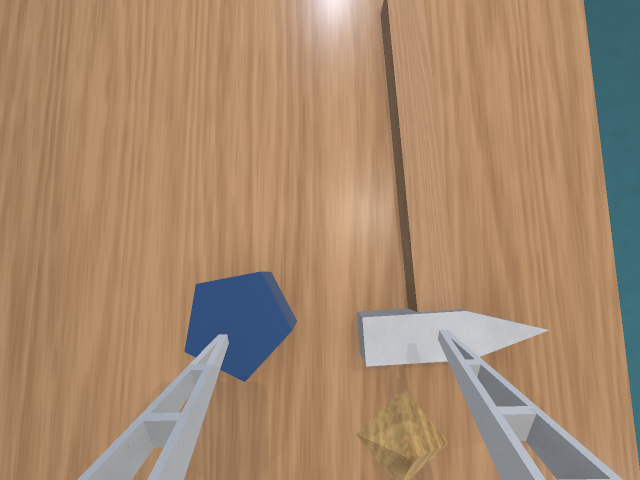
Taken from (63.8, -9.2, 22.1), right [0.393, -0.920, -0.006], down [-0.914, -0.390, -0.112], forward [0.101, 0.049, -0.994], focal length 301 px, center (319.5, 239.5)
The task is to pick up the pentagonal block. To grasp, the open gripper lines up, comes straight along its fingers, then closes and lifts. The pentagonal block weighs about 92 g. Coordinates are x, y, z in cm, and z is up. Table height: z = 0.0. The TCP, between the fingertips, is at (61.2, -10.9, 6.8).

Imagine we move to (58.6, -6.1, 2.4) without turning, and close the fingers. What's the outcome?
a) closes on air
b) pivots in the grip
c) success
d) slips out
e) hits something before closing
c

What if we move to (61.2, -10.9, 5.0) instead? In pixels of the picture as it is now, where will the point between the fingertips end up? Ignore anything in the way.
(331, 330)

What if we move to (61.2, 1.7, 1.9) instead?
(158, 246)

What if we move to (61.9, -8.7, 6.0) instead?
(298, 304)

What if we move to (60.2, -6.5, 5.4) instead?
(250, 314)

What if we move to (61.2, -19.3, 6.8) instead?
(494, 407)

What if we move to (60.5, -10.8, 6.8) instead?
(324, 349)

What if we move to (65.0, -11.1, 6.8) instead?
(366, 267)

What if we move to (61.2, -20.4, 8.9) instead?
(550, 442)
